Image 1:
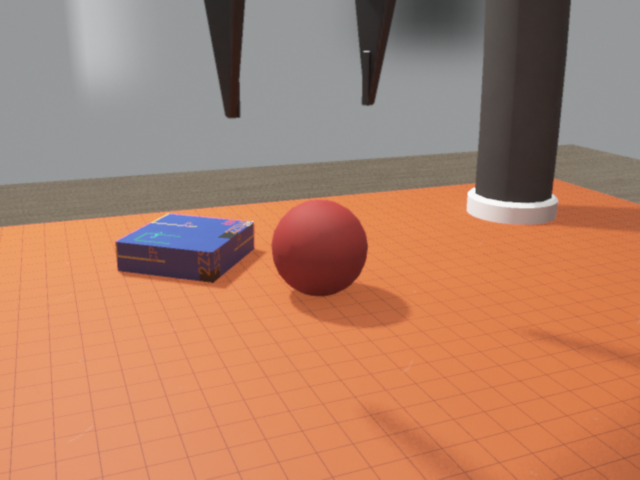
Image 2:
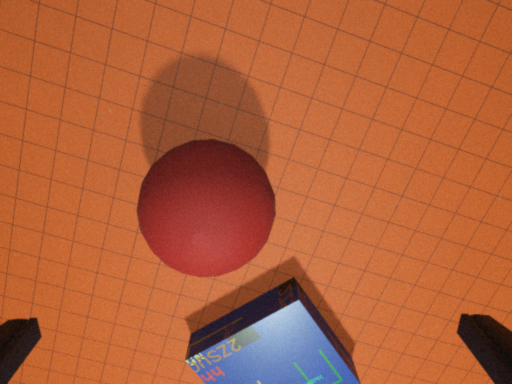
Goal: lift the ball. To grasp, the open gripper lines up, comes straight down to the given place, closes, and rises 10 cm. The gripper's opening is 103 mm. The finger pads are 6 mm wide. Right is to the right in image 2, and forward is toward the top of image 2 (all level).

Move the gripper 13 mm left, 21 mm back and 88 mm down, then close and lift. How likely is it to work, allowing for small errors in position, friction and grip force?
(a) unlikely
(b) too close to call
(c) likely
b
